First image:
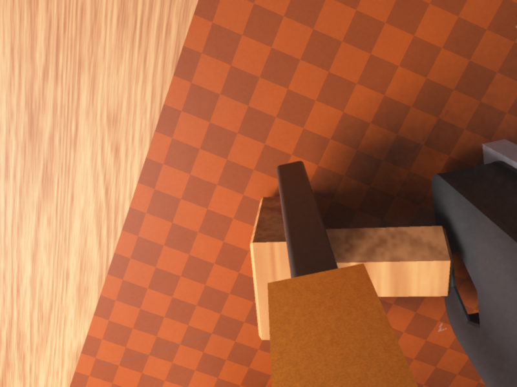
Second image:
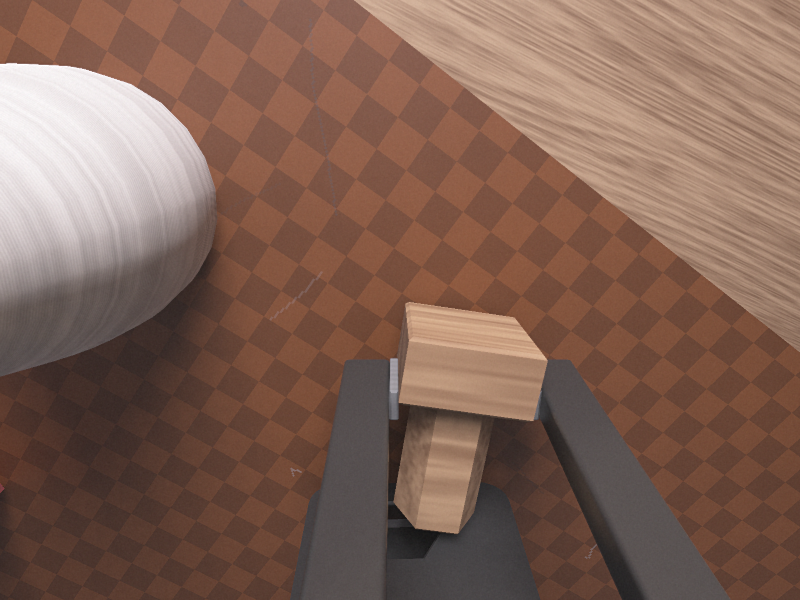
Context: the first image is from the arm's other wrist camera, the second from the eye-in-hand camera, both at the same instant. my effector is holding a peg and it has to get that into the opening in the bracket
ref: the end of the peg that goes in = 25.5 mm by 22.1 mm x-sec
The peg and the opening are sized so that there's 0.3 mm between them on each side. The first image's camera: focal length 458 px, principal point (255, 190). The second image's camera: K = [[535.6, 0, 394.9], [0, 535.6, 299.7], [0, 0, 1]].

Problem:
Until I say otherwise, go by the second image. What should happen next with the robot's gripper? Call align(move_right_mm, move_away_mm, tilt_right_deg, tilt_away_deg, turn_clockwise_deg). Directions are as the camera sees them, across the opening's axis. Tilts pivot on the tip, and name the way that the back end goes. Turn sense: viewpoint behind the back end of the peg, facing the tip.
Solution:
align(-10.4, -3.0, -8, -6, -1)
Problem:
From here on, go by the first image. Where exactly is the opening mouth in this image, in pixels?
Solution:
(462, 288)
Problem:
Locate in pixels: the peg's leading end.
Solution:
(443, 260)
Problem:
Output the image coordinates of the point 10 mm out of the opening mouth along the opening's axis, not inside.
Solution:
(432, 294)
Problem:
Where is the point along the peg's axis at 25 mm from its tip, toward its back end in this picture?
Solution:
(365, 261)
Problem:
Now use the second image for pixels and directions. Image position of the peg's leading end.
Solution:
(433, 510)
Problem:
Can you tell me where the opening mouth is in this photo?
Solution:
(399, 528)
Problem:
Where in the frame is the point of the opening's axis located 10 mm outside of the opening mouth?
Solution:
(399, 501)
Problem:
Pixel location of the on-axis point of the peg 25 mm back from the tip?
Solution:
(447, 439)
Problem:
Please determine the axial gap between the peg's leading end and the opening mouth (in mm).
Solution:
5
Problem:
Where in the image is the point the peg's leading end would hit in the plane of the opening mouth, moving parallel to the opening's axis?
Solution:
(432, 522)
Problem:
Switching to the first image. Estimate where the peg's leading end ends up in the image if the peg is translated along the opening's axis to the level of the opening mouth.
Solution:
(457, 257)
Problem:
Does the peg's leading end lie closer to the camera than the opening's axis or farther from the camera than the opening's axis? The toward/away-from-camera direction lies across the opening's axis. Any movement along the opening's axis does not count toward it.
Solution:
closer
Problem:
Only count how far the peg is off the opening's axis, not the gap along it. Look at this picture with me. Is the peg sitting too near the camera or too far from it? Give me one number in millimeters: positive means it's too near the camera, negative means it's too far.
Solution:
+4 mm
